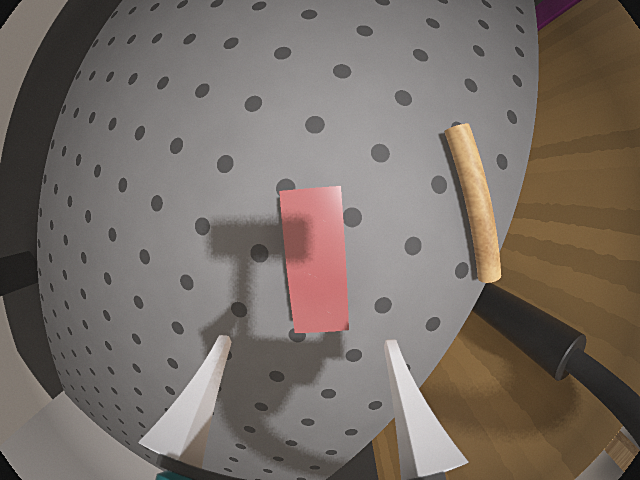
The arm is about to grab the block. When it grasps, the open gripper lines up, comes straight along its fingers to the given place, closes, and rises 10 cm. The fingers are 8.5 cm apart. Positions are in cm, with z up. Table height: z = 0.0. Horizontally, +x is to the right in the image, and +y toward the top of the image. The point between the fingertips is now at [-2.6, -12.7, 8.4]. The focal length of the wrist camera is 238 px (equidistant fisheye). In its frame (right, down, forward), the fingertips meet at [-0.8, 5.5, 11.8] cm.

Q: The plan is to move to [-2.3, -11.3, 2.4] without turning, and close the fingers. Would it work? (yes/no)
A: yes

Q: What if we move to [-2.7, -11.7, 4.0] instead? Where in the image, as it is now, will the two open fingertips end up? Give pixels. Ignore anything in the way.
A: [250, 294] and [371, 296]

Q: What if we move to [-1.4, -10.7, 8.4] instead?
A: [246, 307] and [411, 307]
